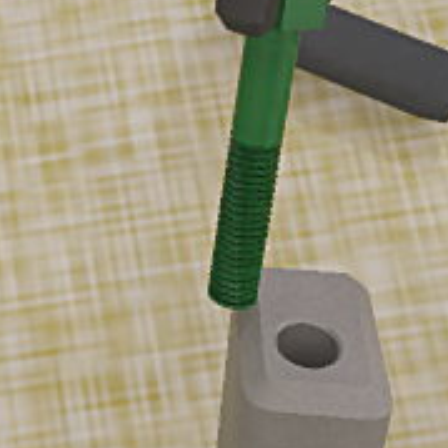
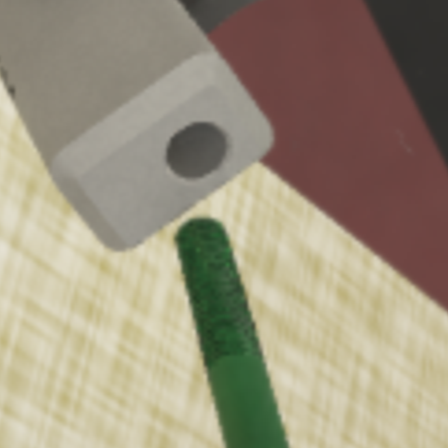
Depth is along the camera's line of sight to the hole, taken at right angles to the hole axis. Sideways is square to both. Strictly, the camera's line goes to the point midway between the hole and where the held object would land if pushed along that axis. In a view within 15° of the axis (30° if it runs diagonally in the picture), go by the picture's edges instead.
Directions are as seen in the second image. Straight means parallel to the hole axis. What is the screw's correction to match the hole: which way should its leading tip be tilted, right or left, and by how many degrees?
Left, 11 degrees
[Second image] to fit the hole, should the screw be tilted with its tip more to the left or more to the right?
left
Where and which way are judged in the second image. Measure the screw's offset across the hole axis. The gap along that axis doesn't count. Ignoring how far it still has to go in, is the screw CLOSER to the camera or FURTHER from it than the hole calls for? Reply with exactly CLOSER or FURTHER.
FURTHER
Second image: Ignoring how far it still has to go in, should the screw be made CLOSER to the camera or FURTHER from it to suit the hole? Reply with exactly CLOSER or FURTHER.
CLOSER
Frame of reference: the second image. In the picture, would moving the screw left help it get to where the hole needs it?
No
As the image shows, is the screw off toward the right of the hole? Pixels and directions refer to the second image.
No
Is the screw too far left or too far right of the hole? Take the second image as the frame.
left
